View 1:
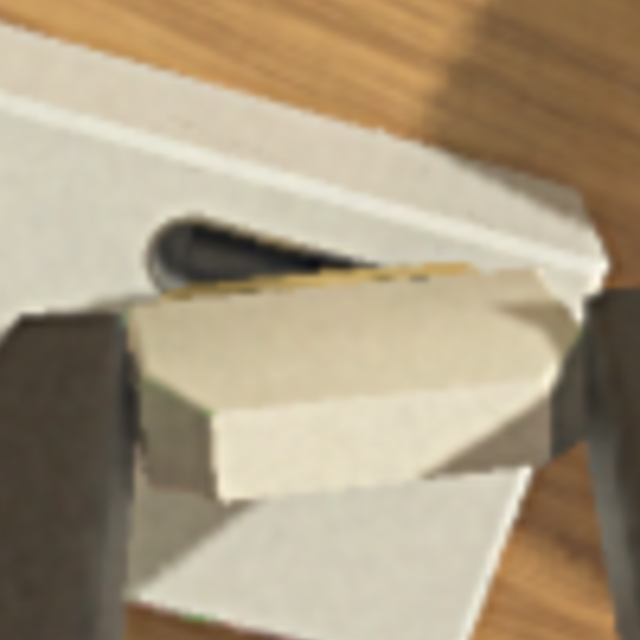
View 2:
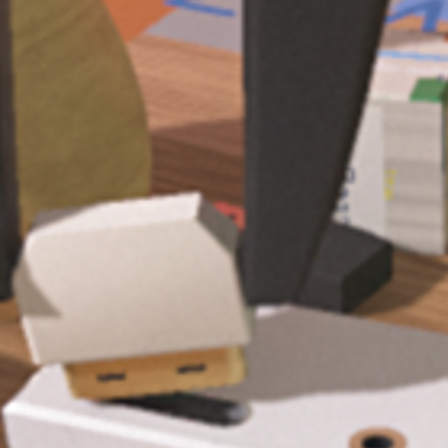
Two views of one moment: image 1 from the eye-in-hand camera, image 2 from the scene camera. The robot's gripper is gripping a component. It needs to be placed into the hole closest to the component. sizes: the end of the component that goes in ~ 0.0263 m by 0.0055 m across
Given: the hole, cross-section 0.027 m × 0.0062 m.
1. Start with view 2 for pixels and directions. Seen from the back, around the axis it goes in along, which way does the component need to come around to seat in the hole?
Clockwise

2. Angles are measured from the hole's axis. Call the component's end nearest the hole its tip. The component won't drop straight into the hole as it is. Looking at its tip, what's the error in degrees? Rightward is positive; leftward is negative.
+6.9°

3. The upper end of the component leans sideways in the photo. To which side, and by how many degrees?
Left, 6.9°
